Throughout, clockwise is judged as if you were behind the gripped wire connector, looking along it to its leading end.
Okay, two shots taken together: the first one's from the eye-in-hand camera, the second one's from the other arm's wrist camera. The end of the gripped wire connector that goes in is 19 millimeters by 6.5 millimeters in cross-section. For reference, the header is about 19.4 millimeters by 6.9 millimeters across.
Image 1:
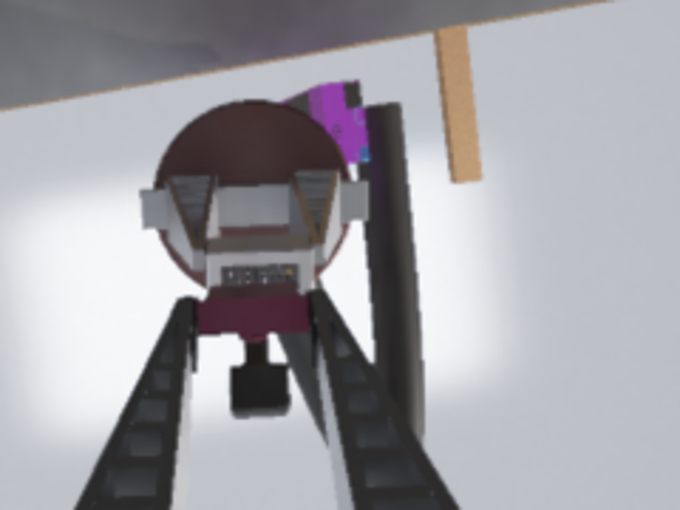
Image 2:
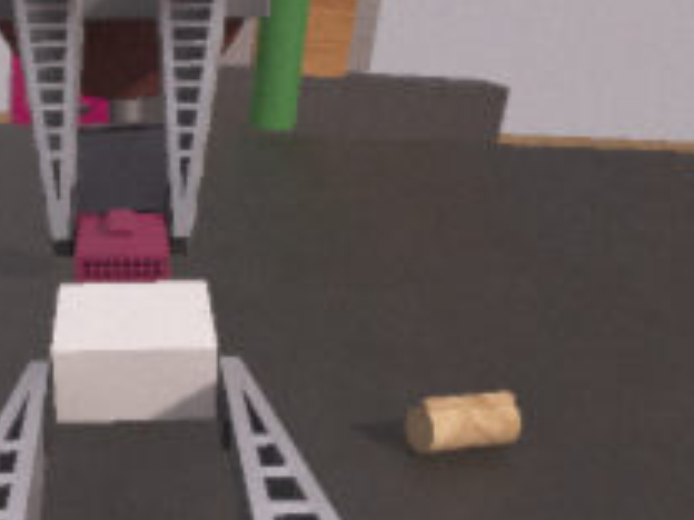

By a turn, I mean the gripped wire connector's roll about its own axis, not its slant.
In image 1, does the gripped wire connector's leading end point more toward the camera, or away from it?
Away
